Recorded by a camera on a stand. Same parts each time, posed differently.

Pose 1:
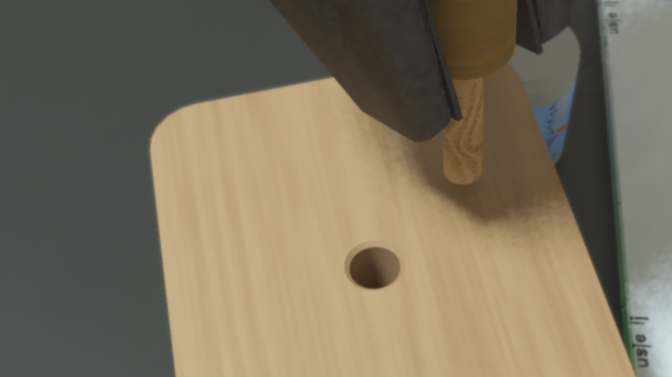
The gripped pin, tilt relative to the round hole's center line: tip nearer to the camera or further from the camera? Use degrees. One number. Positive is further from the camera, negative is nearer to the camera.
-3
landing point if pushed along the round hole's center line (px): [462, 180]
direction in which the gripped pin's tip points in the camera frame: [0.04, 0.67, 0.74]

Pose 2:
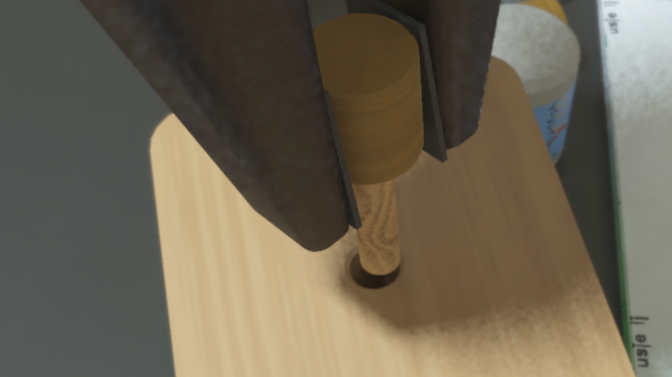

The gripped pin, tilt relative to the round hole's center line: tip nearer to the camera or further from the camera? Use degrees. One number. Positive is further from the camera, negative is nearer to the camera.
0
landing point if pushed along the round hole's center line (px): [381, 271]
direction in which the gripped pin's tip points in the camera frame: [0.06, 0.63, 0.77]

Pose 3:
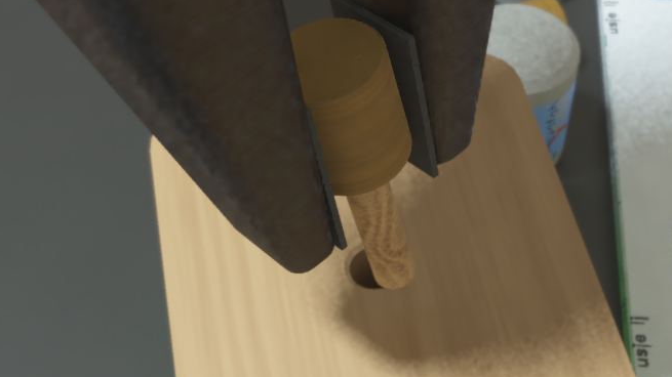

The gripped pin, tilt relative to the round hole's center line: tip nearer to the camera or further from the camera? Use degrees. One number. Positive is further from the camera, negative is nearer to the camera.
-2
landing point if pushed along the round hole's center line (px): [397, 300]
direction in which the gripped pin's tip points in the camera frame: [0.20, 0.64, 0.74]

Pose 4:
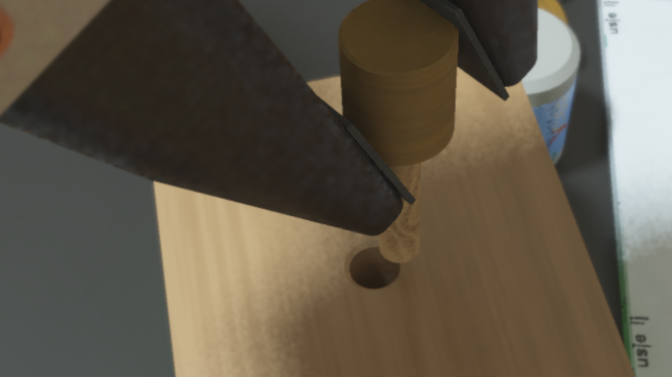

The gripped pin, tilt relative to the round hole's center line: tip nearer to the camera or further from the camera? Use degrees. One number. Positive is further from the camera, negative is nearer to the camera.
-1
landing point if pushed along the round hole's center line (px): [400, 261]
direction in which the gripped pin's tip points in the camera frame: [0.01, 0.66, 0.75]
